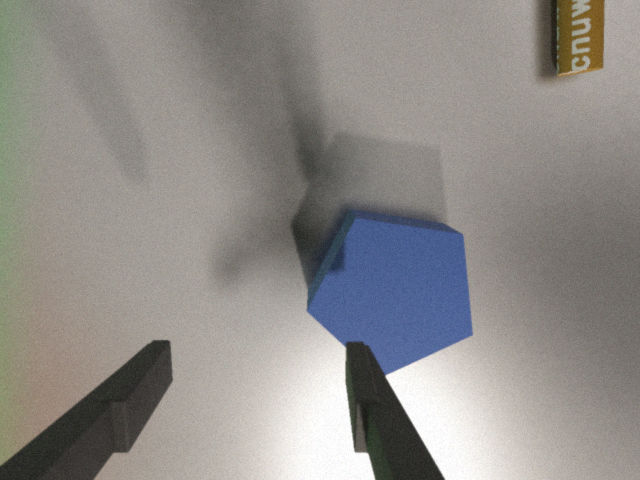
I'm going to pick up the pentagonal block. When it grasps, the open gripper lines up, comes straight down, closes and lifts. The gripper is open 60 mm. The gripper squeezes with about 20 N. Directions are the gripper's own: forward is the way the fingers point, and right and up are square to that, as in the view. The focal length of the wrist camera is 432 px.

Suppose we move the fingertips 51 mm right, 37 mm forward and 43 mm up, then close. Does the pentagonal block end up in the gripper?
Yes

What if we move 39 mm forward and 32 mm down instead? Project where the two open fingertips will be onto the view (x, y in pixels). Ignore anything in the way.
[204, 385] and [337, 386]

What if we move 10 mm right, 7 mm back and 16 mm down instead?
[197, 415] and [374, 416]

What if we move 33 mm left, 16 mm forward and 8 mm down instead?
[101, 360] and [257, 361]
